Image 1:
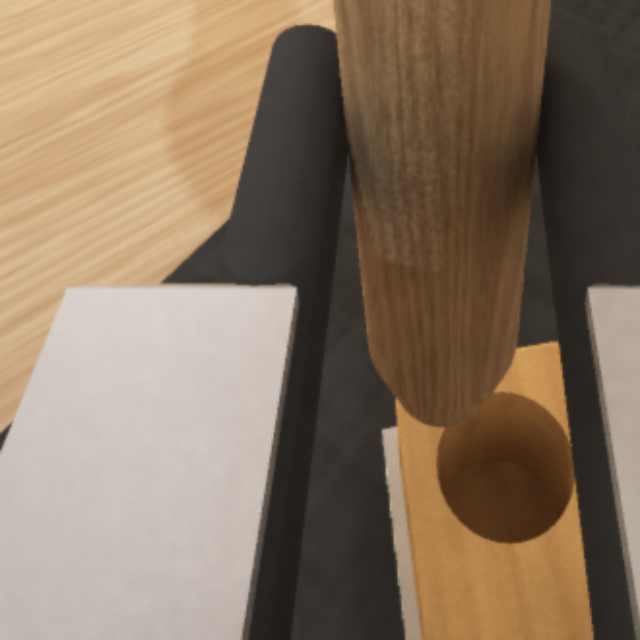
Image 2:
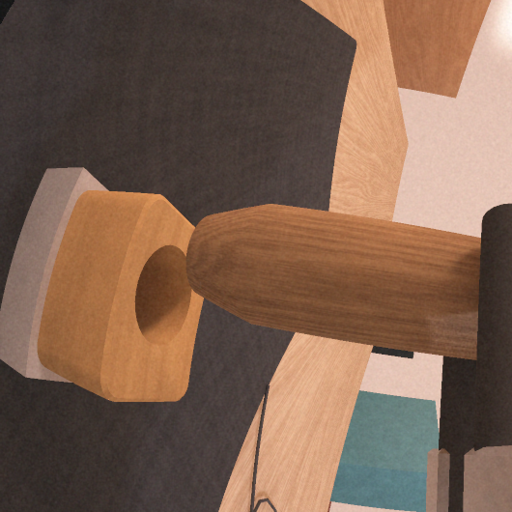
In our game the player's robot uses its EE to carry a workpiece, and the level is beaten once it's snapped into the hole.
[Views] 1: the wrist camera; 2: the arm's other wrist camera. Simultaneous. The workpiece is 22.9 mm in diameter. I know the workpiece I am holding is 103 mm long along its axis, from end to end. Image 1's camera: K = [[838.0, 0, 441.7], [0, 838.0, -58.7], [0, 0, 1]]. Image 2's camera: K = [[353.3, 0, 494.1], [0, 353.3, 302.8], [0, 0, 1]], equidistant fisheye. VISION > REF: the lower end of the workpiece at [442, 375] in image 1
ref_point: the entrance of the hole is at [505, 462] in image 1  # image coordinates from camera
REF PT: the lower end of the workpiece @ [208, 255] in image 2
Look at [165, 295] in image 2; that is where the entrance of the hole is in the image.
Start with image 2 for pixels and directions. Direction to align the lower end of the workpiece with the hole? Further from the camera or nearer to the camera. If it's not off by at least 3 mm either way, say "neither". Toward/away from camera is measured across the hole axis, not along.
Further

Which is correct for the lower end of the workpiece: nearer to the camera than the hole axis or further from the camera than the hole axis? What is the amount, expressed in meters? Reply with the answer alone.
Nearer, 0.0073 m
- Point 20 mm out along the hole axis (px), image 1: [511, 405]
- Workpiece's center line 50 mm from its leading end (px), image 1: [442, 178]
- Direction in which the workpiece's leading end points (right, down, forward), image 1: [0.00, 0.81, 0.59]
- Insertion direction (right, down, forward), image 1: [0.00, 0.81, 0.59]
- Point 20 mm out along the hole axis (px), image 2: [232, 309]
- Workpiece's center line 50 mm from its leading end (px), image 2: [448, 294]
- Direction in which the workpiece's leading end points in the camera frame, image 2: [-0.96, -0.16, -0.24]
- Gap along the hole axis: 0.0157 m
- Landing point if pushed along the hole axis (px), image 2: [155, 246]
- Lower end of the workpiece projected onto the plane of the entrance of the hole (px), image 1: [442, 420]

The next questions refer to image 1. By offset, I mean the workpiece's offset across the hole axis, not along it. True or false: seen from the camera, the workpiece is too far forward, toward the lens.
False

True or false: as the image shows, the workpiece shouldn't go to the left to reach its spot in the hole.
True

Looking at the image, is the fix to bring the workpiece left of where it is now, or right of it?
The fix is to bring it right.
